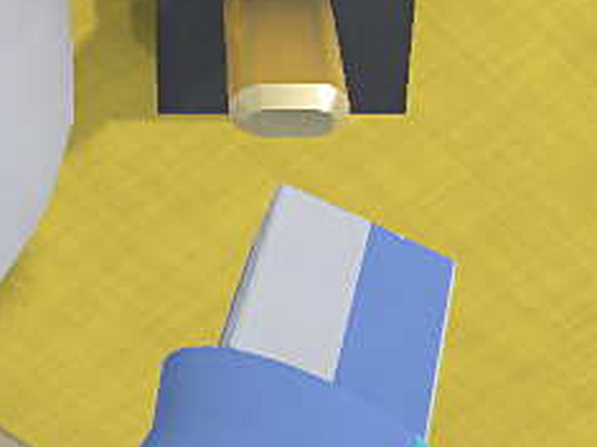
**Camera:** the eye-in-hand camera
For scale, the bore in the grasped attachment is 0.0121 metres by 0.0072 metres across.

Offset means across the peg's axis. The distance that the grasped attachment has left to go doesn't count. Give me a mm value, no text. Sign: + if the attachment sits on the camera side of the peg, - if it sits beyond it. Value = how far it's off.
-4.1
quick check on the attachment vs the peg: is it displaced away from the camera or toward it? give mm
away from the camera, 4.1 mm
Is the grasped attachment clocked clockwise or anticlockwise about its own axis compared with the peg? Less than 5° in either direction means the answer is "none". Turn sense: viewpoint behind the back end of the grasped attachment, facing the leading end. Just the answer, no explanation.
Clockwise
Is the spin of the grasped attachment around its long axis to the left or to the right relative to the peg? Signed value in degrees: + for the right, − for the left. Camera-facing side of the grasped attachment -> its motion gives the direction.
15
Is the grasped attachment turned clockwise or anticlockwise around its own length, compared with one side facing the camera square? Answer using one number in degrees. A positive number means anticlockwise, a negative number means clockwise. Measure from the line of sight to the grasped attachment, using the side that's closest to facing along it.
-8
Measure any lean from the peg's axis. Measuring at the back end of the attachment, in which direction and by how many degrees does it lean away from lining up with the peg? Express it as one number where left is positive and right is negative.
+19°
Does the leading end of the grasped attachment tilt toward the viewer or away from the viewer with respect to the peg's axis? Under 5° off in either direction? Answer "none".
none
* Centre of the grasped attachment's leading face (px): (349, 256)
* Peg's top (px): (290, 123)
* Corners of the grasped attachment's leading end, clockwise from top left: (280, 178), (459, 259), (416, 333), (247, 255)
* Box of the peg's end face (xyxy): [247, 109, 334, 136]
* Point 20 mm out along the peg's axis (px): (312, 305)
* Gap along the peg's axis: 11.9 mm
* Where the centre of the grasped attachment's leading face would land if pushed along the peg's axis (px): (333, 153)
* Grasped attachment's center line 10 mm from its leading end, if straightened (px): (365, 361)
